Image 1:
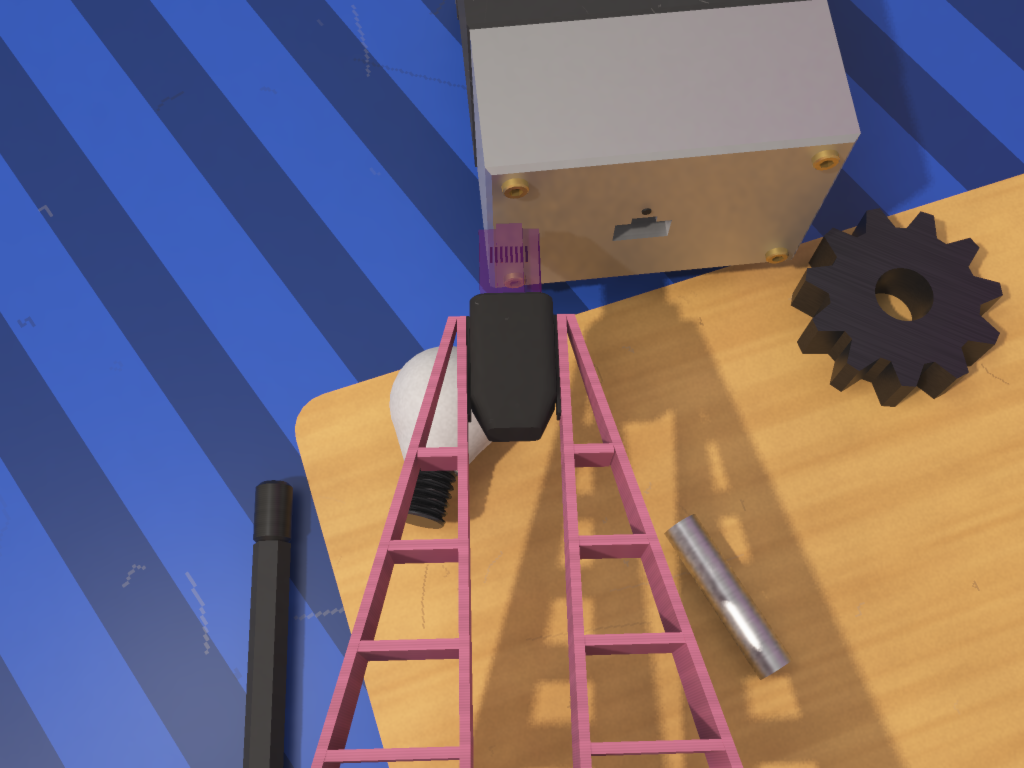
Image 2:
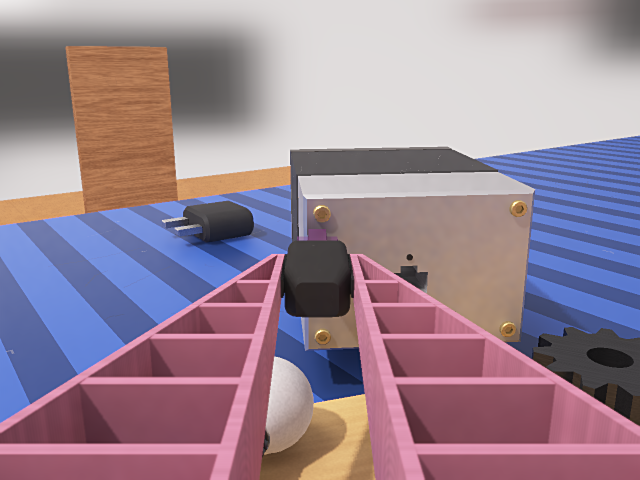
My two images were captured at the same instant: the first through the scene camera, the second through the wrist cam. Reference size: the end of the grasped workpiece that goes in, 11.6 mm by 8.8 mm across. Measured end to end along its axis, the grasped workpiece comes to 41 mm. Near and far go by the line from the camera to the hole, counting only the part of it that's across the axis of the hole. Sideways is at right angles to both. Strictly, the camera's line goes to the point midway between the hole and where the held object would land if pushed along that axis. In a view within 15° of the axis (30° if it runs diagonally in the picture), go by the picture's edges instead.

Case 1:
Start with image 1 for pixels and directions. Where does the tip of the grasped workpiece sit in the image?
(508, 236)
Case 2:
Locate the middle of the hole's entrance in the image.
(641, 230)
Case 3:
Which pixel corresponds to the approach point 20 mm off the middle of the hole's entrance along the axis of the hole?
(656, 317)
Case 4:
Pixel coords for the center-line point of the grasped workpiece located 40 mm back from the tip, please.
(514, 431)
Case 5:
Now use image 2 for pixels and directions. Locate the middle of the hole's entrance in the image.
(408, 283)
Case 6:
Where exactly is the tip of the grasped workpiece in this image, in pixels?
(317, 247)
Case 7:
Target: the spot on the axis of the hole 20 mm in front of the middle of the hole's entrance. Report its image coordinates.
(424, 308)
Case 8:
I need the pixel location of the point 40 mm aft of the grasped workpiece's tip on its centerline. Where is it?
(317, 299)
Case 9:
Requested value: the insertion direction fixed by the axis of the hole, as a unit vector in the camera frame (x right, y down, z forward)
[-0.08, -0.27, 0.96]
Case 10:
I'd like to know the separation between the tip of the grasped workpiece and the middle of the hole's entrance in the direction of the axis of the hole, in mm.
6.1 mm
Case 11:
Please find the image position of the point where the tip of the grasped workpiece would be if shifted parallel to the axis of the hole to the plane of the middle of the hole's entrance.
(315, 241)
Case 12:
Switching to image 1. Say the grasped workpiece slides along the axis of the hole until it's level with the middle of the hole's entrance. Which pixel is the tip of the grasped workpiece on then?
(505, 209)
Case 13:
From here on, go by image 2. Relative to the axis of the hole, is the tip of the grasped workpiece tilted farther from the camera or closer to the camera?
Farther
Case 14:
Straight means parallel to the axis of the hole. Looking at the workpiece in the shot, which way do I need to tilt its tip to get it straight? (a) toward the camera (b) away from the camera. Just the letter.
a
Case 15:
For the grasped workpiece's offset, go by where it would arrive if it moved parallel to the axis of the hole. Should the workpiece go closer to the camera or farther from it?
Farther
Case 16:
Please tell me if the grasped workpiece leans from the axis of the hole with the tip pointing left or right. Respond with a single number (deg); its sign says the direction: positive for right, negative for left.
+4
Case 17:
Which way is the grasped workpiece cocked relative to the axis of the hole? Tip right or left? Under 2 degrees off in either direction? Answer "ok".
Right
